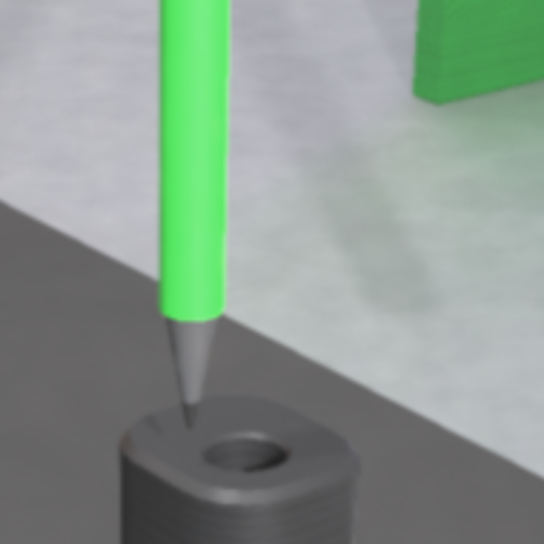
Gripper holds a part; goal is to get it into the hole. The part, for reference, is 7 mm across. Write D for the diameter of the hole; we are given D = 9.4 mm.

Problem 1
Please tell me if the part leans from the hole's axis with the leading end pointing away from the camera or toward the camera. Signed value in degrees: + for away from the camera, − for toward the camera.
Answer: 0.0

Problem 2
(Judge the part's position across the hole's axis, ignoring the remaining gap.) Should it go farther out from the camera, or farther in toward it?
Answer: Farther out from the camera, 3.8 mm.

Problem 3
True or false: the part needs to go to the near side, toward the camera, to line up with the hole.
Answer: False
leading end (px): [190, 428]
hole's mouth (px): [246, 451]
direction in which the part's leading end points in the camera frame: [0.02, 0.84, 0.55]

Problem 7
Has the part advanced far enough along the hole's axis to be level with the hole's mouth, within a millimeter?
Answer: no
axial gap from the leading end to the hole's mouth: 4.5 mm
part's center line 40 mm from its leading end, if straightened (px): [193, 67]
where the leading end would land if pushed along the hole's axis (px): [189, 466]
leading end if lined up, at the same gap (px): [247, 415]
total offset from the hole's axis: 7.4 mm
